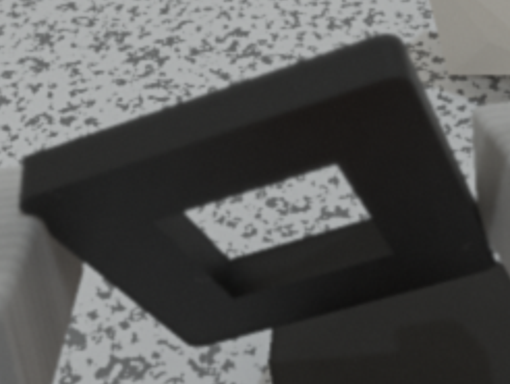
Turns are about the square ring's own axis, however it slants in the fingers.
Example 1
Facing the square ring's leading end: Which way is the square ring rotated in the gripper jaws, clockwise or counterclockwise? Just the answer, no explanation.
clockwise
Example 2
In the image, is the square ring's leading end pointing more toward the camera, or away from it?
away
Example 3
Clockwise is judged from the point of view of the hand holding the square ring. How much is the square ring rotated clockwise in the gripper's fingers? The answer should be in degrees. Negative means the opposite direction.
-18
